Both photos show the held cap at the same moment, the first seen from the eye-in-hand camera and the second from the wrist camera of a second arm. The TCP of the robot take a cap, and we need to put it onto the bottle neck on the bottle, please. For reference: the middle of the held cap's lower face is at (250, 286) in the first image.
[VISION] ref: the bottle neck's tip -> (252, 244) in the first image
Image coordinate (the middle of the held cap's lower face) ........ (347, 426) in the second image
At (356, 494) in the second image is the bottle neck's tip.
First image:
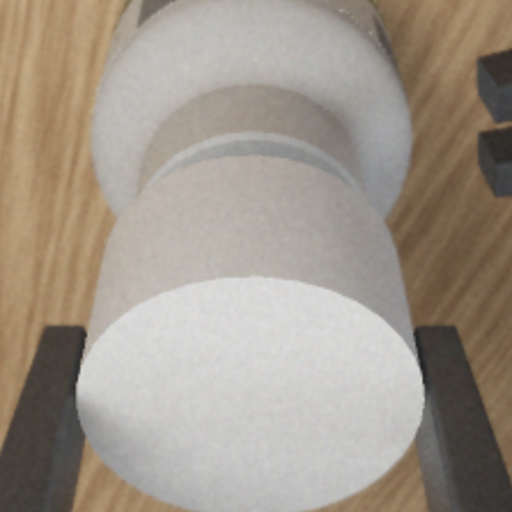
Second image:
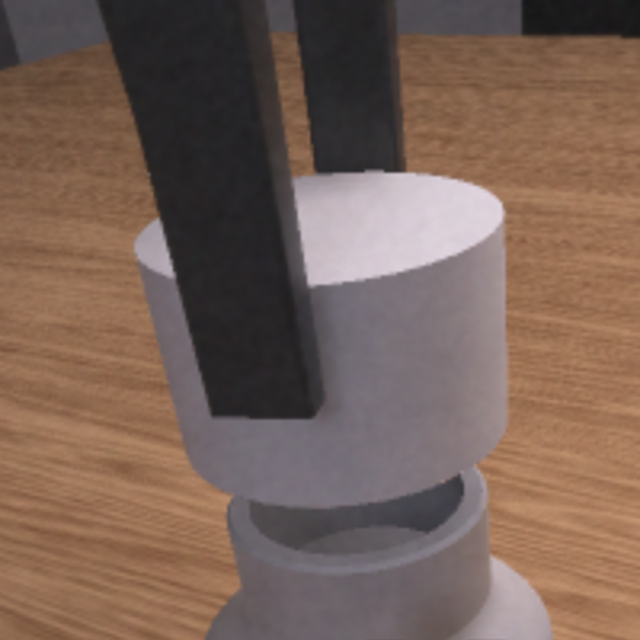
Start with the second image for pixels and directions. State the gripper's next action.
It's lined up and straight, so slide it straight on.
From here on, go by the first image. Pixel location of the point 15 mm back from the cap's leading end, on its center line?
(250, 354)
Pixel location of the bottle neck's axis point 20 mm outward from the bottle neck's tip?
(252, 327)
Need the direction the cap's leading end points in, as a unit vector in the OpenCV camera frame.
[0.00, -0.71, 0.70]
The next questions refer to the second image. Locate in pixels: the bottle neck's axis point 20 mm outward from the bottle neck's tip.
(338, 359)
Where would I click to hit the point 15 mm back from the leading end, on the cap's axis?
(332, 316)
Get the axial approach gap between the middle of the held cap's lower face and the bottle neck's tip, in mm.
10
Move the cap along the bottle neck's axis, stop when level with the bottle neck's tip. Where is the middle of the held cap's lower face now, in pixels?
(356, 493)
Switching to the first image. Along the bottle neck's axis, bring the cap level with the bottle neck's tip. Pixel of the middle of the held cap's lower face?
(249, 245)
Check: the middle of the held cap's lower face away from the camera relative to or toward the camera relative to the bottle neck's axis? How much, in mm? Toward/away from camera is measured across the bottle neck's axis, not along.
0 mm
